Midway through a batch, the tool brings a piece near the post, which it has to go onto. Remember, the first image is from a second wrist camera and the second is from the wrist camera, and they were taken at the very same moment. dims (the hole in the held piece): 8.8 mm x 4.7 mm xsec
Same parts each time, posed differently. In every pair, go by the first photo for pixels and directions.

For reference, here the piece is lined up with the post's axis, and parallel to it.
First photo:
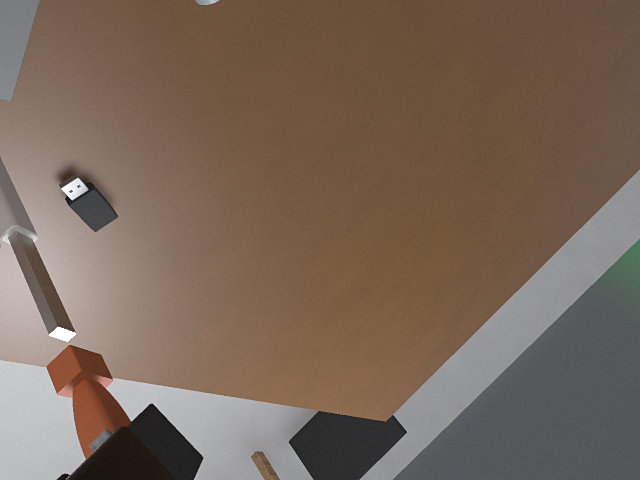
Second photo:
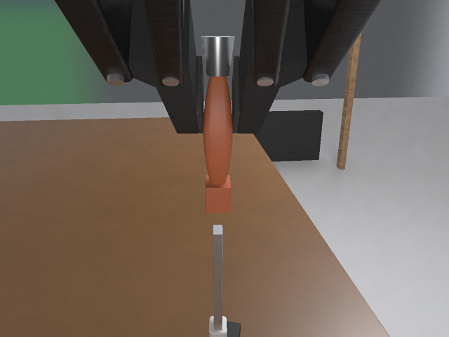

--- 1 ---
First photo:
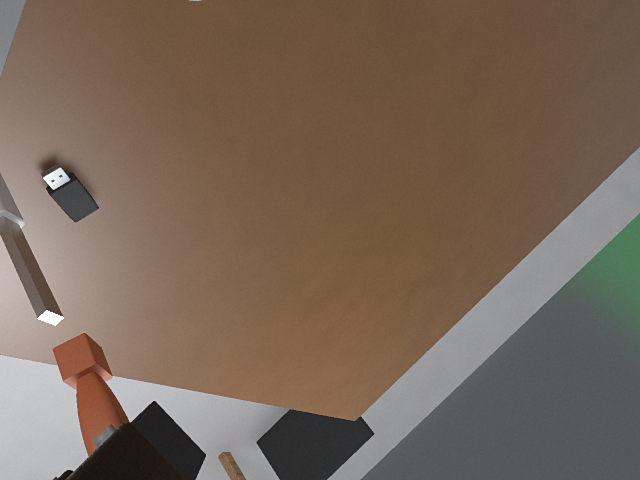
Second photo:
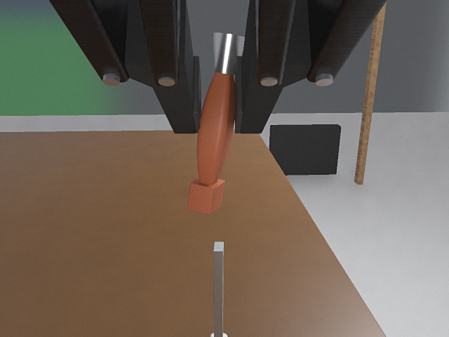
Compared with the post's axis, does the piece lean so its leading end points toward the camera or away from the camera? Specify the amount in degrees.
8 degrees toward
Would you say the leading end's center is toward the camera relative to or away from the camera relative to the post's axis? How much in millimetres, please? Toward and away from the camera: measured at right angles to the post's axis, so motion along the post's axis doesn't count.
6 mm toward
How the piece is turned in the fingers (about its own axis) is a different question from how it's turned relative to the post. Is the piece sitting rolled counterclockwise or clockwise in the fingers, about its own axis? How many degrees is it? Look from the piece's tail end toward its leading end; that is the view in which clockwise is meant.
19 degrees clockwise
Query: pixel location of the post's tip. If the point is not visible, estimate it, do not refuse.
[51, 318]

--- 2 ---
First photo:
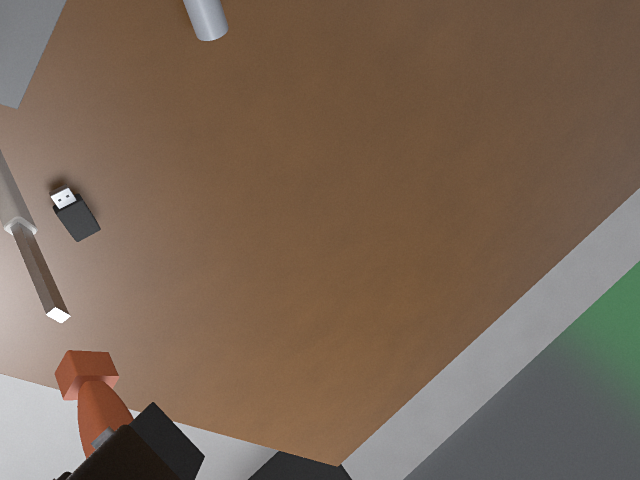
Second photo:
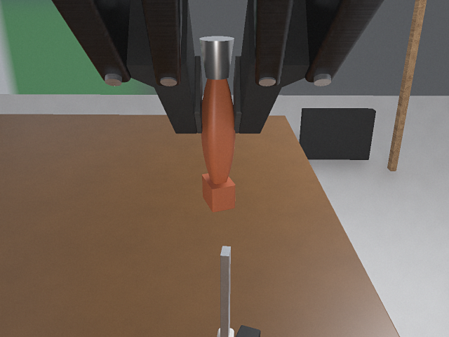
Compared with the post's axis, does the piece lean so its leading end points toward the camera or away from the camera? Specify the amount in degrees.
4 degrees away
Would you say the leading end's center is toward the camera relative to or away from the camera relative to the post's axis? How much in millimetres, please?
5 mm toward
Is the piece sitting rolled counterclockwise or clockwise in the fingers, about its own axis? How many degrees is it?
19 degrees counterclockwise
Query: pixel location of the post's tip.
[58, 315]
